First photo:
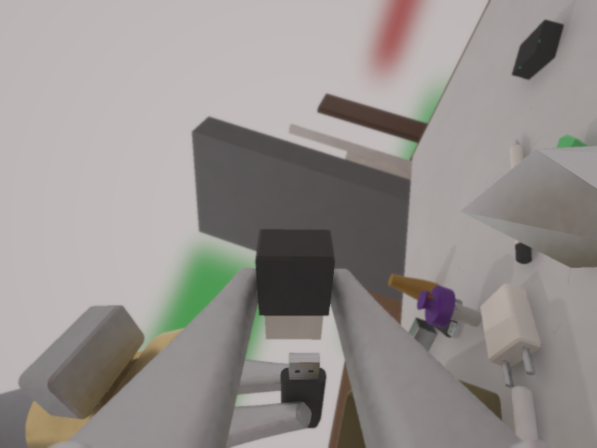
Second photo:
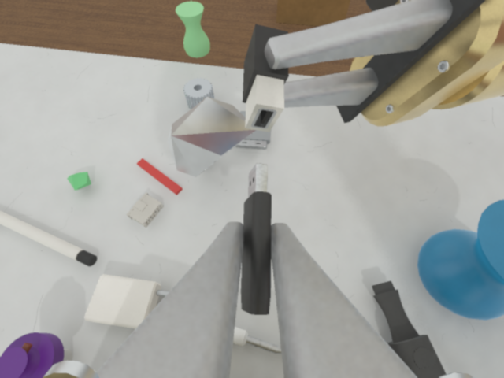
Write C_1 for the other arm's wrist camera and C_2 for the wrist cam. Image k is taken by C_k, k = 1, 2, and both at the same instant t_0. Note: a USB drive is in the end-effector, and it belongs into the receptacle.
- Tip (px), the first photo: [304, 357]
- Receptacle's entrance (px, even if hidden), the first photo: [293, 325]
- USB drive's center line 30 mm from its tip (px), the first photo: [302, 397]
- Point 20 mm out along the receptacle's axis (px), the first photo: [292, 359]
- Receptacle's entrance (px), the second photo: [263, 119]
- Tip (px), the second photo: [257, 168]
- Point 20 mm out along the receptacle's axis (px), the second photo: [262, 164]
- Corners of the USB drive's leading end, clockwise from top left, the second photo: [256, 162], [267, 164], [258, 174], [248, 173]
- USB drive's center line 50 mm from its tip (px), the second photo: [254, 304]
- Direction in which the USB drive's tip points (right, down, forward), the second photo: [0.03, -0.95, 0.30]
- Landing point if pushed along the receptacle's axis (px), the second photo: [258, 124]
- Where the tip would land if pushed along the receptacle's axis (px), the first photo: [306, 324]
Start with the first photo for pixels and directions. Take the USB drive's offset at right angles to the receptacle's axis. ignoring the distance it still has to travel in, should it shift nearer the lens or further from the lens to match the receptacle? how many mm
nearer the lens, 1.0 mm
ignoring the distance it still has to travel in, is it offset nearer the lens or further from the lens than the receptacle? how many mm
further from the lens, 1.0 mm
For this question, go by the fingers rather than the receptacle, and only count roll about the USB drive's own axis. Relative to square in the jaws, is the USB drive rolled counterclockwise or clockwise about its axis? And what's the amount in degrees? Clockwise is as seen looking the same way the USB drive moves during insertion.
Clockwise, 15°
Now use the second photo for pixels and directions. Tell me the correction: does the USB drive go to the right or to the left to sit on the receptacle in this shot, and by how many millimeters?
To the right, 1.9 millimeters
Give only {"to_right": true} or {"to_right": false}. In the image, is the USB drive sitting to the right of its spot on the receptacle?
{"to_right": false}
